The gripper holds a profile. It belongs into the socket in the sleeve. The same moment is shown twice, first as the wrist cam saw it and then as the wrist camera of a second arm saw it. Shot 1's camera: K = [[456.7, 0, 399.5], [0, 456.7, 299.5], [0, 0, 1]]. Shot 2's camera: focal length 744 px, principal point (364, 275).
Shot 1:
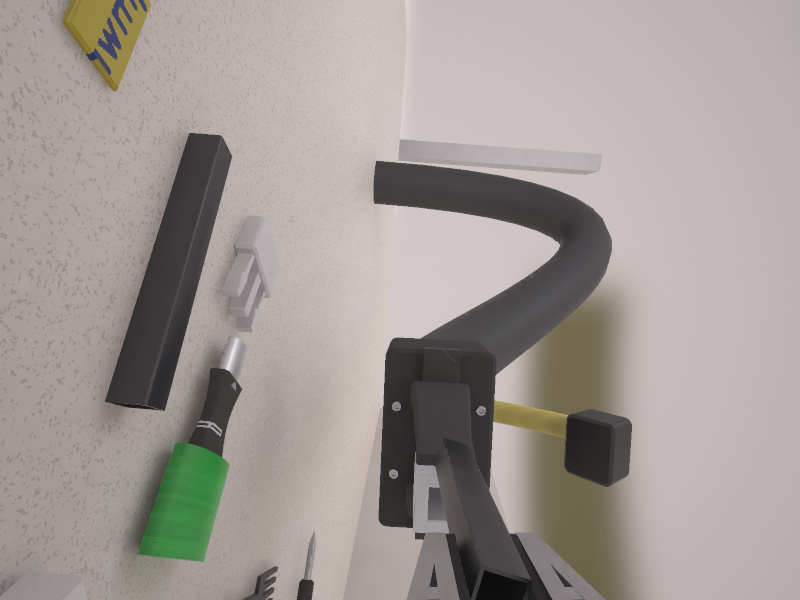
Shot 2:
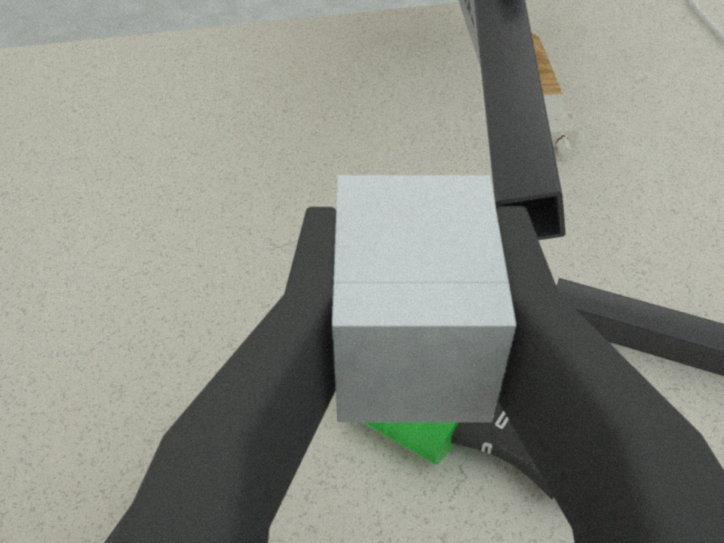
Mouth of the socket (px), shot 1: (444, 505)
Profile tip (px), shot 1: (451, 454)
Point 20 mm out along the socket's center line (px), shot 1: (449, 536)
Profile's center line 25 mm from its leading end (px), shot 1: (460, 482)
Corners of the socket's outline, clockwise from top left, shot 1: (428, 487), (462, 489), (460, 522), (427, 520)
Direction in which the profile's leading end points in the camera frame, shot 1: [0.00, 0.00, 1.00]
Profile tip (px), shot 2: (531, 219)
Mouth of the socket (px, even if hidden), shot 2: (410, 228)
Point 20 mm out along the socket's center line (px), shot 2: (405, 147)
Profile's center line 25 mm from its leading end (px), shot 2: (516, 118)
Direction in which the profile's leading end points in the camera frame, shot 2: [-0.04, 0.76, -0.65]
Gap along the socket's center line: 0.5 mm
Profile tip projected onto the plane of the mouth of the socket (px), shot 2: (531, 221)
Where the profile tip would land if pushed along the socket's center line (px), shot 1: (451, 454)
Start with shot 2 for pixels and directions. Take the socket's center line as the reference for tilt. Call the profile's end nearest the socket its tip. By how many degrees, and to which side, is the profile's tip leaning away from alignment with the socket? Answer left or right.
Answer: 3 degrees, left
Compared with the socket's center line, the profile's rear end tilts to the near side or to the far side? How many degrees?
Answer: Near side, 1°
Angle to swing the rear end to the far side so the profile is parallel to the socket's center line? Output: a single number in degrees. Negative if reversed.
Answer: 1
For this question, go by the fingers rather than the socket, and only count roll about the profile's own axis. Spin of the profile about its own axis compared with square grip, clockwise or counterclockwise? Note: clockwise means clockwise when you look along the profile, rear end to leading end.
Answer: Clockwise
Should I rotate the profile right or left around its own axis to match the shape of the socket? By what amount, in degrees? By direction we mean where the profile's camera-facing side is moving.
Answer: Right, 15°
